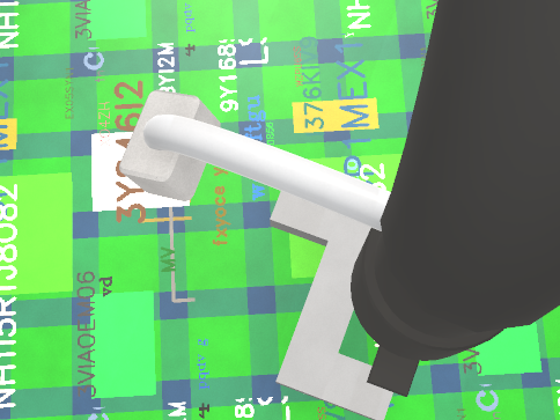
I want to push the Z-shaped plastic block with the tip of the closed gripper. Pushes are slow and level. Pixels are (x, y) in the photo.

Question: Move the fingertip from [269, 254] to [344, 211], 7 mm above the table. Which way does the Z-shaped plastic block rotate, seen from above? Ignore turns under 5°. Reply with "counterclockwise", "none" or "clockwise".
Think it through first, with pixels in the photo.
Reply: In the photo, it goes mostly right.
The center of mass is at [332, 298].
The push's line passes above the center of mass.
Pushing right, above the center of mass, turns it clockwise.
Answer: clockwise
